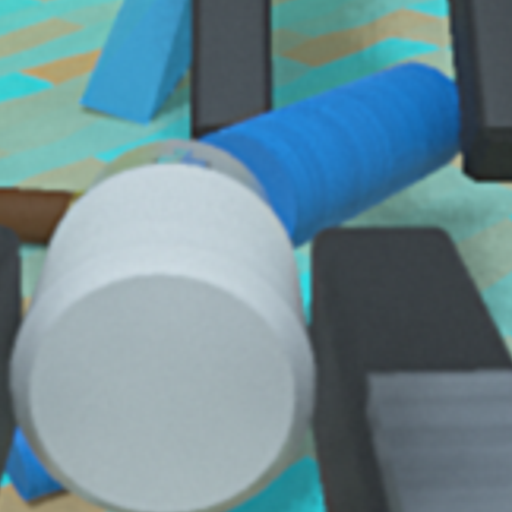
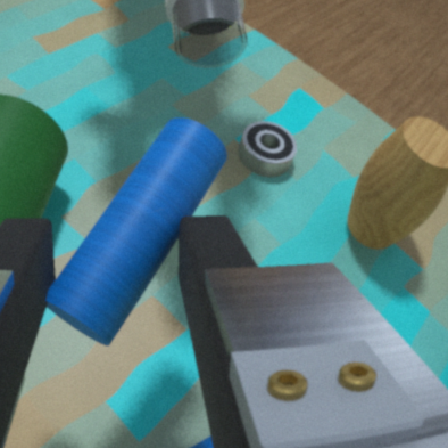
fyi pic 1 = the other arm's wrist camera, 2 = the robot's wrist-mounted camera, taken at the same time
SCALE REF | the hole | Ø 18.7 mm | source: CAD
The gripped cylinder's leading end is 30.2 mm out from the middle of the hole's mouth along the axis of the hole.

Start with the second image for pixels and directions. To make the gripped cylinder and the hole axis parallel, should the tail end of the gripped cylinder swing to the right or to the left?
right

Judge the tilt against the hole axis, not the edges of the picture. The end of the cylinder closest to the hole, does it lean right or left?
It leans right.

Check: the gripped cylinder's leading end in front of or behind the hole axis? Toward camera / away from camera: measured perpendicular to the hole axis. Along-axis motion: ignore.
behind

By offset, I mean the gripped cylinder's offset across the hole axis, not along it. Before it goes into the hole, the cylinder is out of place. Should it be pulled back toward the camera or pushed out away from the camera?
Pulled back

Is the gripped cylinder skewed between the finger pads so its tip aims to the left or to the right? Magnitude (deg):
right, 33 deg

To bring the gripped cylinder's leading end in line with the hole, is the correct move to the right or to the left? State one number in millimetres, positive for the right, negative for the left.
7.4

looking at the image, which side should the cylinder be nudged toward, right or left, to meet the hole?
right
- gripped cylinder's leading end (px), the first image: [233, 202]
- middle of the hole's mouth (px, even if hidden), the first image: [175, 236]
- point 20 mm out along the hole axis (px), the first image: [180, 185]
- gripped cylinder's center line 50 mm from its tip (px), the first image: [402, 124]
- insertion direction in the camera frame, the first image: [0.02, 0.20, -0.98]
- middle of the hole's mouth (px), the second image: [211, 44]
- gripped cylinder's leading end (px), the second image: [195, 143]
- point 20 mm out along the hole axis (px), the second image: [219, 99]
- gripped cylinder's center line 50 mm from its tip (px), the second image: [87, 304]
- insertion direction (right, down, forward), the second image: [-0.01, -0.87, 0.49]
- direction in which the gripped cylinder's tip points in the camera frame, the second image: [0.53, -0.74, 0.41]
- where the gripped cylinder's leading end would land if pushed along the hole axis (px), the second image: [187, 56]
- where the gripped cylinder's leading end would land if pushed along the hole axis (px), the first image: [237, 282]

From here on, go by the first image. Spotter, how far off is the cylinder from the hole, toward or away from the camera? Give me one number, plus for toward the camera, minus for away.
-5.0 mm

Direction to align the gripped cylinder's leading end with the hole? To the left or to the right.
left

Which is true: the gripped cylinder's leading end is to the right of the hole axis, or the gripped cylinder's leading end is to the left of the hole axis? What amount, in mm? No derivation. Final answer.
right, 6.6 mm
